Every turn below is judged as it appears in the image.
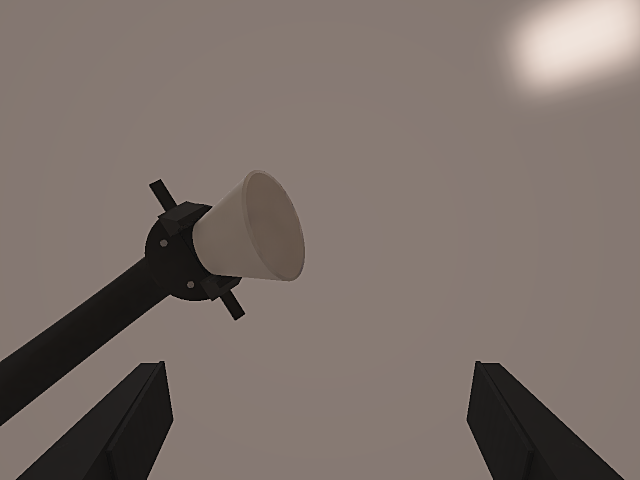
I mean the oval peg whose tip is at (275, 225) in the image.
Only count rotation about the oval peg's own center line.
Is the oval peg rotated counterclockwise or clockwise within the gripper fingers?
clockwise
